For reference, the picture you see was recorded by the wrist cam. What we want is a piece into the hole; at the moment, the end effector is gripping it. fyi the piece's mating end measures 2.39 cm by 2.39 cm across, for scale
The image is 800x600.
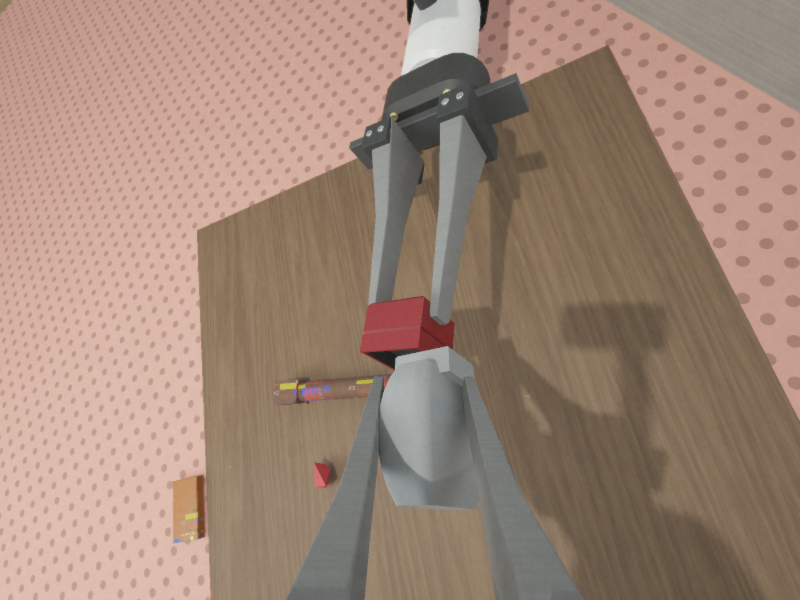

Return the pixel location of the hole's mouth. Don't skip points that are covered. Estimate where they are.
x=406, y=360
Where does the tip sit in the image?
x=435, y=360
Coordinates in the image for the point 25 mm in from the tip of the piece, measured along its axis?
x=436, y=421
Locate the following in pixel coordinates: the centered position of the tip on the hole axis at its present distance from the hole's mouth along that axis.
x=405, y=364
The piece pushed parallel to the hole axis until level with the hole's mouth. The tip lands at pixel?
x=435, y=356
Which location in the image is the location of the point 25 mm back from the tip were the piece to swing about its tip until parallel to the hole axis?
x=428, y=421
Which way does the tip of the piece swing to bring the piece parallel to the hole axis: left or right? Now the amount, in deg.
6.7 degrees right
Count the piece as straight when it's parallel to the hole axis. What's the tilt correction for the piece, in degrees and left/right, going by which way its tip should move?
6.7° right
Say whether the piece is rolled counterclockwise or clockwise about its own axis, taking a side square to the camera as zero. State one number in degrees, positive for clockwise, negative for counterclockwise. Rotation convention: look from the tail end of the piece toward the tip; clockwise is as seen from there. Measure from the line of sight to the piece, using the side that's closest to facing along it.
-26.9
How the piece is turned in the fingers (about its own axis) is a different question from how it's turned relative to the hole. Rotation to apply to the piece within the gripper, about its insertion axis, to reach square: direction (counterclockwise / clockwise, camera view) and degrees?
clockwise, 30.0°
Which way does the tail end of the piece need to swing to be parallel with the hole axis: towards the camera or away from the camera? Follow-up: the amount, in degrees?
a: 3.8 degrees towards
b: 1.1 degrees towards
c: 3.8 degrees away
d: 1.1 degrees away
c
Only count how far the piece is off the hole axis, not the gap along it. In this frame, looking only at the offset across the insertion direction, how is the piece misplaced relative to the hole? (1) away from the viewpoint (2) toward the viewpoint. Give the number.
2
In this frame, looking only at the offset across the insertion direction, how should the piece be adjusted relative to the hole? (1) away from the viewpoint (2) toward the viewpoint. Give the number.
1
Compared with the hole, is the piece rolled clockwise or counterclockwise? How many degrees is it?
0.4 degrees clockwise
